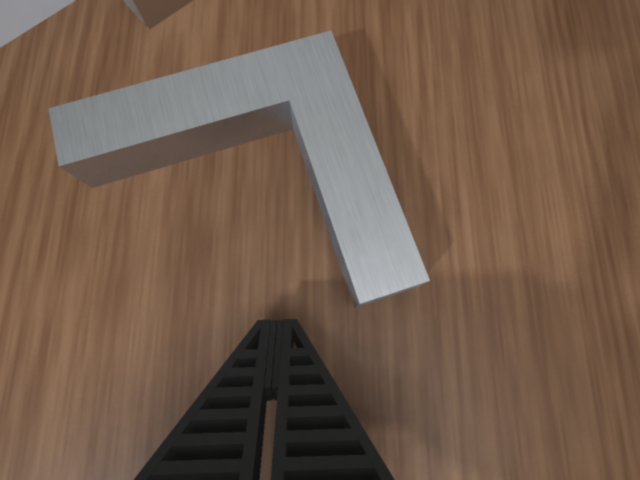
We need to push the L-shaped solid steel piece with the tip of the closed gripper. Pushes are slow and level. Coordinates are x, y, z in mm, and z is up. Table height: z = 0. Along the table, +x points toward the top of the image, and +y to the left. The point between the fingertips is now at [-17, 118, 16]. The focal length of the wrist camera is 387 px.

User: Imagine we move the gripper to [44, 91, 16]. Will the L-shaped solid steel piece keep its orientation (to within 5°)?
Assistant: No.
